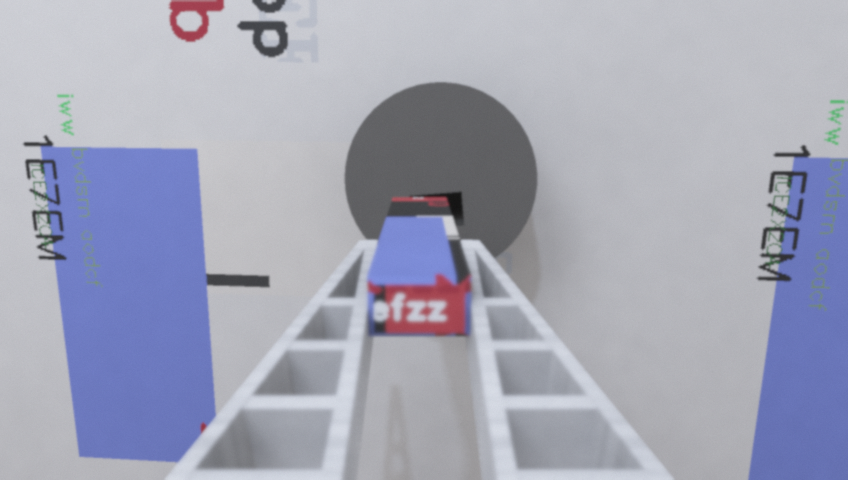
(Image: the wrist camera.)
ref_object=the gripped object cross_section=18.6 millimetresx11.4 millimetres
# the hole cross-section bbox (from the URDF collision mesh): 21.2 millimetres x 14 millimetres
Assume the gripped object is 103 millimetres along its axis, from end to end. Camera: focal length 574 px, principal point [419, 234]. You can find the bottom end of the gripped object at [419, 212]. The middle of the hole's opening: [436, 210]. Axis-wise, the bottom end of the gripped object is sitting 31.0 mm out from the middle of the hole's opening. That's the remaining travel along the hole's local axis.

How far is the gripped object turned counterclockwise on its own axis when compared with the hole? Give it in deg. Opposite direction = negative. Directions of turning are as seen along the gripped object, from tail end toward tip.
-5

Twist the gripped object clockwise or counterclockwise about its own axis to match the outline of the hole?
Counterclockwise

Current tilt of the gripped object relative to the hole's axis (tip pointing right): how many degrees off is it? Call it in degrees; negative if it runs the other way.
-4

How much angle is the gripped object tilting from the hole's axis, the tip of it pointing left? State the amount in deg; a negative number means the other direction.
4

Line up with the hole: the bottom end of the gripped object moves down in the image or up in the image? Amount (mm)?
Down, 4.3 mm

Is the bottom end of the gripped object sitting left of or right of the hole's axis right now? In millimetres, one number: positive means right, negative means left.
-4.8

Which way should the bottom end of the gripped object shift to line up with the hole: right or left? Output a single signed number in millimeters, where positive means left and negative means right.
-4.8
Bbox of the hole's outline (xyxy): [409, 191, 464, 229]
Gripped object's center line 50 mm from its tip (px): [419, 243]
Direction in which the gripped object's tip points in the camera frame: [0.00, -0.20, 0.98]
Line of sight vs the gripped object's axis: 10°
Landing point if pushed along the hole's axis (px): [425, 200]
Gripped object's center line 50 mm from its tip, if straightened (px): [405, 244]
